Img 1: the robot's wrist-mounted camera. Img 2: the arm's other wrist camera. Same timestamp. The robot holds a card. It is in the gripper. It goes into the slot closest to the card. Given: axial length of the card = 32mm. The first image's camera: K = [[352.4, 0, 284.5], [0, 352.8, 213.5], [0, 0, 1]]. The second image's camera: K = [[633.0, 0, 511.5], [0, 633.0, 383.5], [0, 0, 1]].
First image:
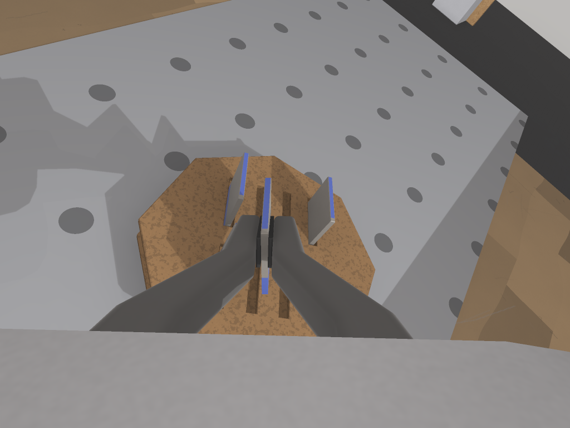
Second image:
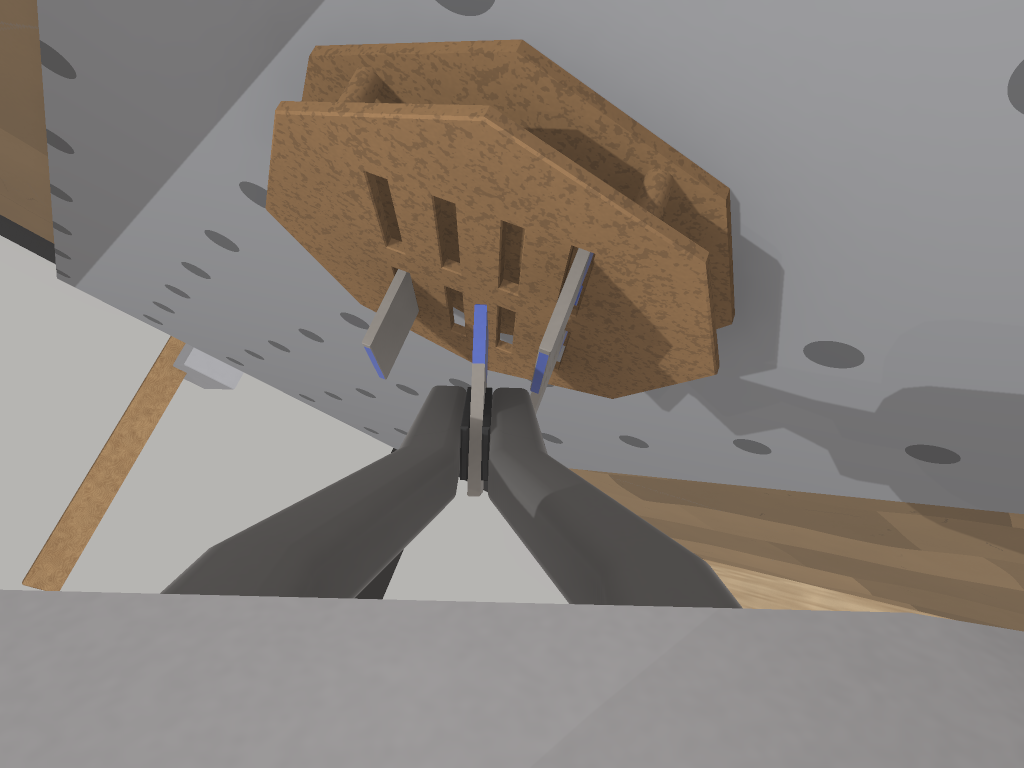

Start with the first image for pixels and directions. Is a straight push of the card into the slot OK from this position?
Not yet. Tilt the card's rear end 19° to the right and 10° toward the bottom of the picture, pivoting on its leading end. Then guide it straight in.
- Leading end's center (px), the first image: (266, 265)
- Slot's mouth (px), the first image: (254, 280)
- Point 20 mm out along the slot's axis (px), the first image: (271, 258)
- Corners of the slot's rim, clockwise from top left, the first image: (251, 249), (261, 251), (256, 313), (246, 311)
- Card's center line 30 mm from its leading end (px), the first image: (266, 207)
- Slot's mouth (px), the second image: (510, 262)
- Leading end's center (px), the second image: (482, 321)
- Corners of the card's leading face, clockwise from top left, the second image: (474, 303), (487, 304), (488, 335), (478, 335)
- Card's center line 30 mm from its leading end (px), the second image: (476, 483)
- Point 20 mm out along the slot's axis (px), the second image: (471, 352)
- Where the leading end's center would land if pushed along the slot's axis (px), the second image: (508, 262)
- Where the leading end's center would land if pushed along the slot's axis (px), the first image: (255, 279)
